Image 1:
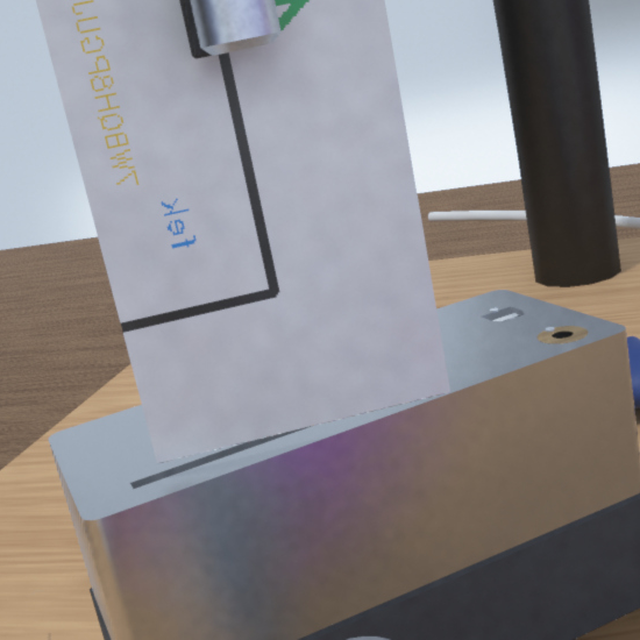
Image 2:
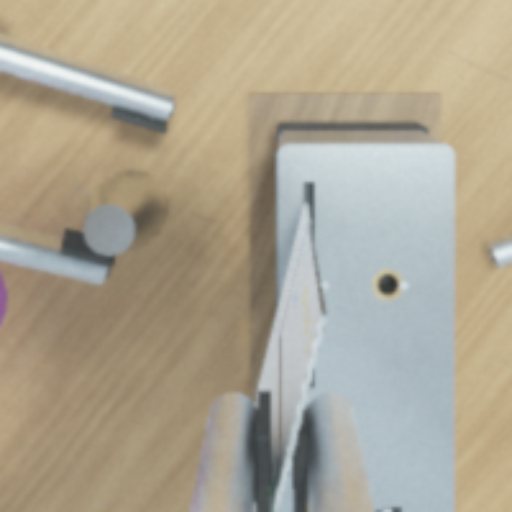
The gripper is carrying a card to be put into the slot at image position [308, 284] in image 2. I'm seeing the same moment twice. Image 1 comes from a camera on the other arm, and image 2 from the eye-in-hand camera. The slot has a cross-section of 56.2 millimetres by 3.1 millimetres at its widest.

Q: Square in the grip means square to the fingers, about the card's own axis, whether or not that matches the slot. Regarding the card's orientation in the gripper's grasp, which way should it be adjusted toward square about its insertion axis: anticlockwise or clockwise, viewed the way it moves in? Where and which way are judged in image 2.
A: Anticlockwise
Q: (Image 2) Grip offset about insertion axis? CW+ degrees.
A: +14°
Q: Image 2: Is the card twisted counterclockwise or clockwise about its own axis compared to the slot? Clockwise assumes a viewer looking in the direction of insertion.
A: clockwise
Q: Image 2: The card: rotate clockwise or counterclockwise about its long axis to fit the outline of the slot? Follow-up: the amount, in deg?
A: counterclockwise, 14 degrees
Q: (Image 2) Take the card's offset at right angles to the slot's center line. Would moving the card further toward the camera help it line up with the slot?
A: Yes
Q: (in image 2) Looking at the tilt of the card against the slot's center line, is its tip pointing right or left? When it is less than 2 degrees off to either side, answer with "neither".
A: neither
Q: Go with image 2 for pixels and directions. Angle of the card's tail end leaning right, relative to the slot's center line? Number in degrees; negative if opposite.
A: 0
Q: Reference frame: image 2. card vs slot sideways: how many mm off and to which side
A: 7.6 mm, left
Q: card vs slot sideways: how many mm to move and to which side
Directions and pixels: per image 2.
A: 7.6 mm, right
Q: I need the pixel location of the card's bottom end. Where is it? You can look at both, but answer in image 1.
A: [305, 427]
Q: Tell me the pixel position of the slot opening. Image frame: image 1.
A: [277, 434]
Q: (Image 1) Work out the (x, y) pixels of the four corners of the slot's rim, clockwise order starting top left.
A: [129, 482], [405, 386], [413, 390], [133, 489]
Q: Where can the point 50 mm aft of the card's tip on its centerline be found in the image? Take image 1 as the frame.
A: [247, 152]
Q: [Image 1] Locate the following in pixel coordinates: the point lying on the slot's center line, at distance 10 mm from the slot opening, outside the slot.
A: [266, 385]
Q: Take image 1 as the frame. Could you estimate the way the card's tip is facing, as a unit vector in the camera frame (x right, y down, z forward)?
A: [0.19, 0.94, 0.27]
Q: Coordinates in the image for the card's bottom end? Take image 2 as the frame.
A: [281, 300]
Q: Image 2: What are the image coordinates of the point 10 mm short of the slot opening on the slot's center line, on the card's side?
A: [310, 296]
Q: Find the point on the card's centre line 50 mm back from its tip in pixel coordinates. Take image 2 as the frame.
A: [281, 383]
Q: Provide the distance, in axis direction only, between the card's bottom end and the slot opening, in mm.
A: 2.9 mm
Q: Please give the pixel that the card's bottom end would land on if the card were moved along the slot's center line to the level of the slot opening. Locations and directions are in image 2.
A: [281, 297]
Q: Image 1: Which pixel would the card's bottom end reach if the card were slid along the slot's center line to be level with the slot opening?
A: [308, 441]
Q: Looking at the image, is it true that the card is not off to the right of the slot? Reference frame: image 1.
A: No
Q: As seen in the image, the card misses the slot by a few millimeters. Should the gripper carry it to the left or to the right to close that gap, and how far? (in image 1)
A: To the left, 5.4 mm
